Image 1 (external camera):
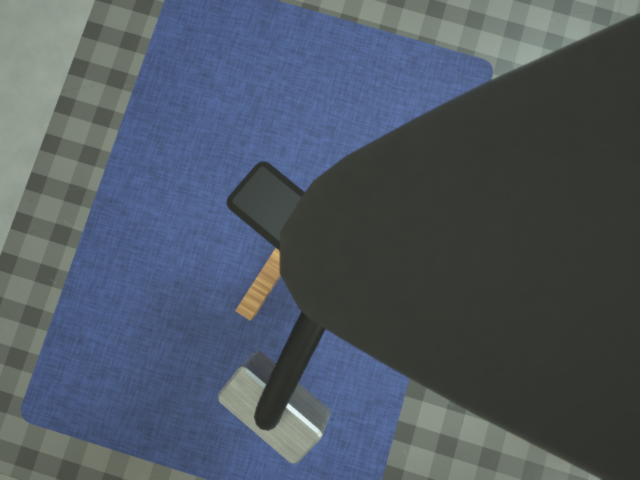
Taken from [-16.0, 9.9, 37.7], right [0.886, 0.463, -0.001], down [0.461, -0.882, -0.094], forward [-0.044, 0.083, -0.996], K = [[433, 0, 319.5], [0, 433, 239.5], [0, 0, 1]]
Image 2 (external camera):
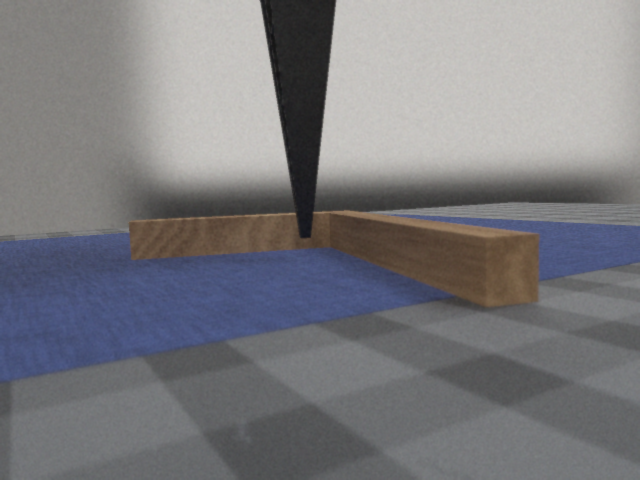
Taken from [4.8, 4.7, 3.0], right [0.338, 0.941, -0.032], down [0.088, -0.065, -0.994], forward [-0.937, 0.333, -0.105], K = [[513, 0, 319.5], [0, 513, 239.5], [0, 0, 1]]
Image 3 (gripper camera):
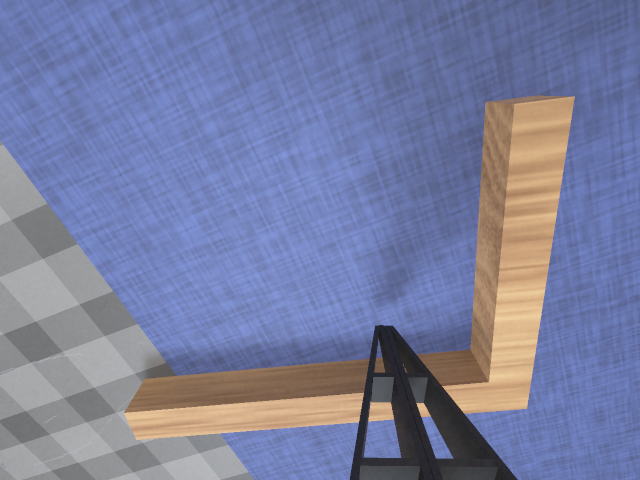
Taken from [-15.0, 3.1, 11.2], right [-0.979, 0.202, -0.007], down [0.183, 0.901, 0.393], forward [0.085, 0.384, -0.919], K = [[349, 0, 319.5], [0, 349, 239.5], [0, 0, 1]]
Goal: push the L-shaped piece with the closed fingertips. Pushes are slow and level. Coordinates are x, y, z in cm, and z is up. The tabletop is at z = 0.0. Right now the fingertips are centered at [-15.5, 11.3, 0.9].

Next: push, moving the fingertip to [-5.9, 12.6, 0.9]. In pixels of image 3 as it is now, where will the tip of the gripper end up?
[147, 396]

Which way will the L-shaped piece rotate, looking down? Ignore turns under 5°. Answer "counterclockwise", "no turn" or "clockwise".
no turn

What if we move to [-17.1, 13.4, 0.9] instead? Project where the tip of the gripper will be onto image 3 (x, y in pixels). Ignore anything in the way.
[431, 368]
